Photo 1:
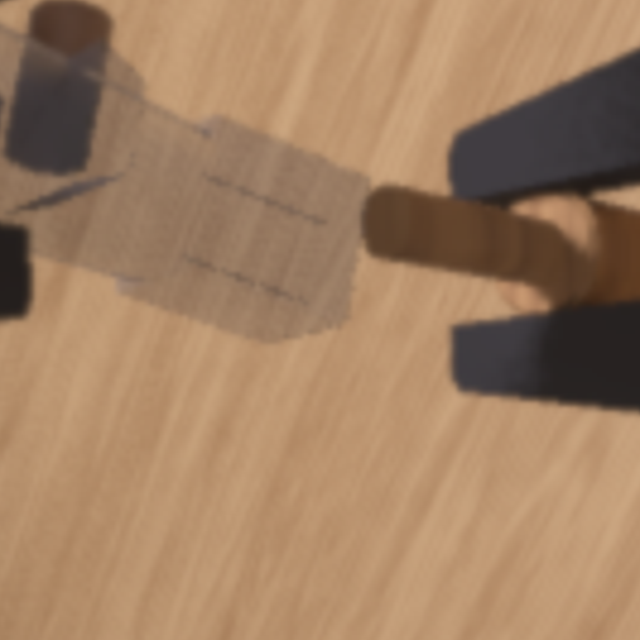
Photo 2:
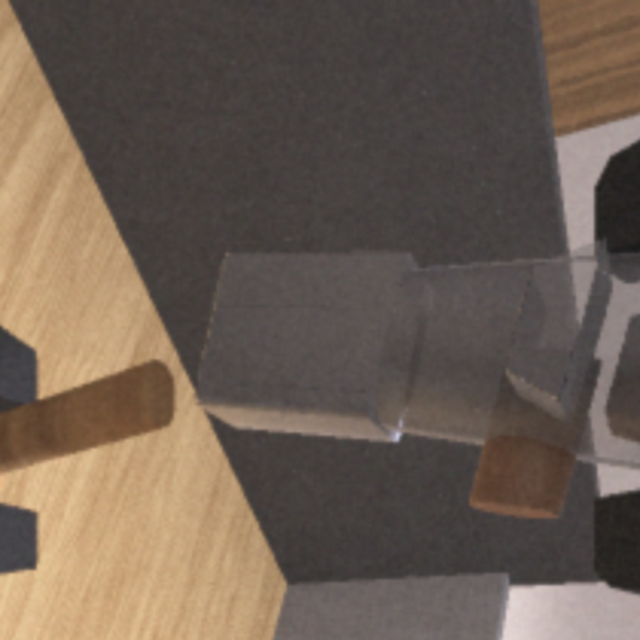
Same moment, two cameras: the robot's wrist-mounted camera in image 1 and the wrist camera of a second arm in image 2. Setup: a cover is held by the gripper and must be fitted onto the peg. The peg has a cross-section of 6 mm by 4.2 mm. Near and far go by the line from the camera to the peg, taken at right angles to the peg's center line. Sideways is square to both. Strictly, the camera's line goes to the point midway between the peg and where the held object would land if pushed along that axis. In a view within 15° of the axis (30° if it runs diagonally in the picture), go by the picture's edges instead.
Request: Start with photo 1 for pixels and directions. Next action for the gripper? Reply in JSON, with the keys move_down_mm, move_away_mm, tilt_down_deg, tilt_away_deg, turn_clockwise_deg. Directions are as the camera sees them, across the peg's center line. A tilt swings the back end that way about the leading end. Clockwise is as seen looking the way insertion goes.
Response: {"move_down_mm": -4.1, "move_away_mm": -1.6, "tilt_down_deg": 9, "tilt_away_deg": -19, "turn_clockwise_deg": 0}

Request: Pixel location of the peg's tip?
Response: (385, 221)

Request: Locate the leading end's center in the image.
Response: (316, 263)

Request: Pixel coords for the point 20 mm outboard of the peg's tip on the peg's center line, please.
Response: (228, 189)

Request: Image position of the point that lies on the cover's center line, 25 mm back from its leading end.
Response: (47, 159)

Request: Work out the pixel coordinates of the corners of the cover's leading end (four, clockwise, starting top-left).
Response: (285, 205), (374, 174), (349, 326), (261, 346)

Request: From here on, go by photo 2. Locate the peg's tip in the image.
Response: (159, 393)

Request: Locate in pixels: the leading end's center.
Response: (229, 344)

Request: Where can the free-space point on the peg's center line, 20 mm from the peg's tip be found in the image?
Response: (372, 326)

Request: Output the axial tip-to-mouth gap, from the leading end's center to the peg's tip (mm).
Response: 5.4 mm

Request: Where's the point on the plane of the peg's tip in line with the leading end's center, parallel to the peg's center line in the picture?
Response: (179, 361)

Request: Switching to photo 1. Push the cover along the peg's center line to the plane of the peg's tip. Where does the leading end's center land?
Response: (355, 269)

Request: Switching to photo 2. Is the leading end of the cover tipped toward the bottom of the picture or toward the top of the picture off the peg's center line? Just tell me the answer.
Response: Up

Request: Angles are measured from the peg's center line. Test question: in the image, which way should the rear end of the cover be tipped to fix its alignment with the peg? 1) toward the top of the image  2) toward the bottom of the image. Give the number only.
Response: 1
